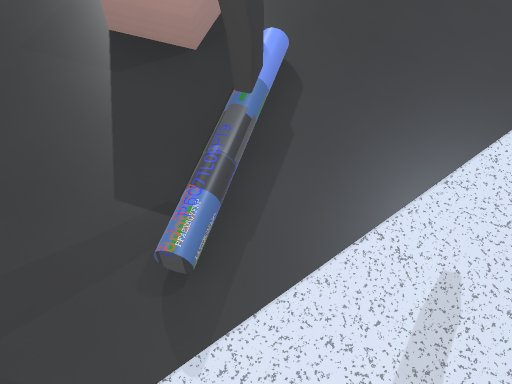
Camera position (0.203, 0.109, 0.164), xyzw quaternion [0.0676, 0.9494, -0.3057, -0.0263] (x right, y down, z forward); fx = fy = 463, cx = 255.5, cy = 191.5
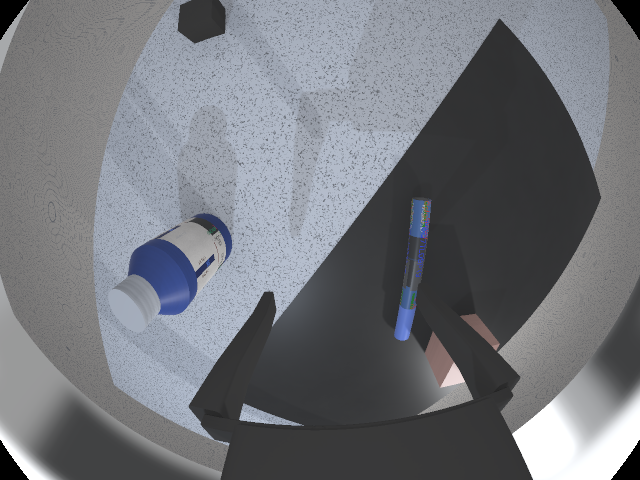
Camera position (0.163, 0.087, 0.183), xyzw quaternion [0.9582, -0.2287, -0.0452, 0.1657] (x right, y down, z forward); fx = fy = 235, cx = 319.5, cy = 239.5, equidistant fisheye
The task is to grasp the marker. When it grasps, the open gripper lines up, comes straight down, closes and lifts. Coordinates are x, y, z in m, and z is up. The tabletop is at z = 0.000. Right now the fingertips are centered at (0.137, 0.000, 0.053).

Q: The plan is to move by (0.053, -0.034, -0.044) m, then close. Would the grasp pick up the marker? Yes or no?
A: Yes

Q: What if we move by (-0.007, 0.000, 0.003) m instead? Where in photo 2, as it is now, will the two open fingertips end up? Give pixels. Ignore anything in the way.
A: (266, 307) and (409, 299)

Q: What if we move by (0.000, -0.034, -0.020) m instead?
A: (301, 318) and (418, 310)

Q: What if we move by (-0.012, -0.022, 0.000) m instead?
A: (277, 329) and (409, 321)

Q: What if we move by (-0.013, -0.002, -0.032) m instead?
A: (270, 286) and (390, 280)
